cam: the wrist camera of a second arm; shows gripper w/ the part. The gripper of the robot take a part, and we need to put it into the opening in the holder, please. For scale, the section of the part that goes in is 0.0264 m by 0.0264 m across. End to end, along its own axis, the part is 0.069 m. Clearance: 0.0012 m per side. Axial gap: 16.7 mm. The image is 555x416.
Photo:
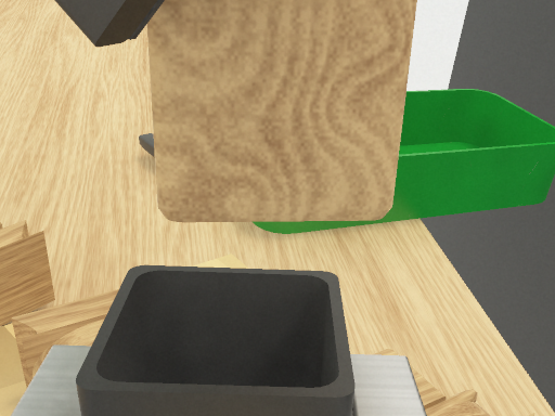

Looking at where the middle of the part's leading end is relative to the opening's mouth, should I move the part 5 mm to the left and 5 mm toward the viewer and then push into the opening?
No. Tilt the part's back end 2° toward the viewer, pivoting on its tip. Roll it 8° clockwise, as seen from its back end. Then make that move, and push it straight in.
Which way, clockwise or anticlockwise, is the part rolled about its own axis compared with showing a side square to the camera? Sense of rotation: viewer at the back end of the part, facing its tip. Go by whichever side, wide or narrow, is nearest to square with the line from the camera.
Anticlockwise
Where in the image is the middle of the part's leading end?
(266, 188)
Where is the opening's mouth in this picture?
(226, 320)
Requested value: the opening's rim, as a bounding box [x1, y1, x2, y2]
[89, 269, 341, 388]
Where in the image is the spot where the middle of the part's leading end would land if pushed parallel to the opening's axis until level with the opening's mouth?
(264, 302)
